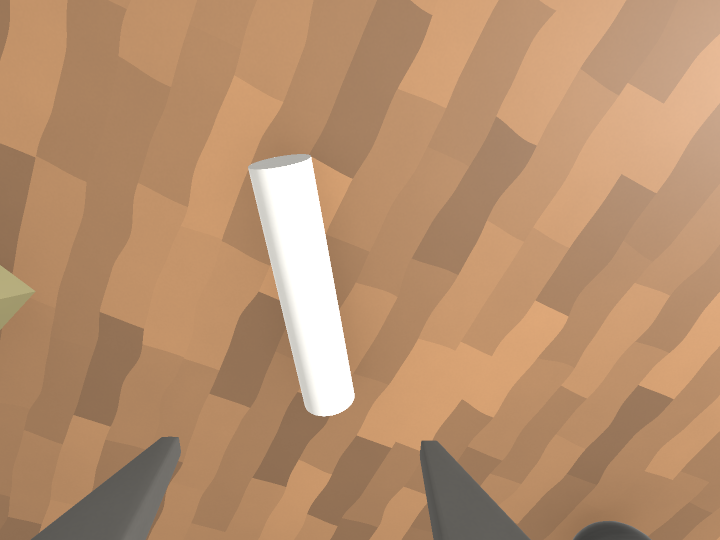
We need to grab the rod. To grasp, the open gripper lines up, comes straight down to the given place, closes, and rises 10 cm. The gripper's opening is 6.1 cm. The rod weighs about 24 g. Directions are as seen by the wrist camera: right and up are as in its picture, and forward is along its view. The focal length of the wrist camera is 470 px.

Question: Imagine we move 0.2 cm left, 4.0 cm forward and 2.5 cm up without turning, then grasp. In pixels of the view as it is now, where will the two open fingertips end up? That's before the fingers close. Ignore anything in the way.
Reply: (218, 326) and (398, 330)

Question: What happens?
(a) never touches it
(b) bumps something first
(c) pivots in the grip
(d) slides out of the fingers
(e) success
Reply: d

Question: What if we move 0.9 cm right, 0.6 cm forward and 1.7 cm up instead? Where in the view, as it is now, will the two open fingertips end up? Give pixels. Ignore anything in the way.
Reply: (221, 374) and (449, 378)

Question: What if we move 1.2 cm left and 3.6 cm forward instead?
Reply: (183, 404) and (369, 407)

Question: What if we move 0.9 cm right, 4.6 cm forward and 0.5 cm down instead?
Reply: (254, 410) and (428, 413)

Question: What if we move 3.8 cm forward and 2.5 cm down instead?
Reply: (223, 477) and (406, 479)

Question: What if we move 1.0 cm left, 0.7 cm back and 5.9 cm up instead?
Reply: (125, 209) and (383, 216)
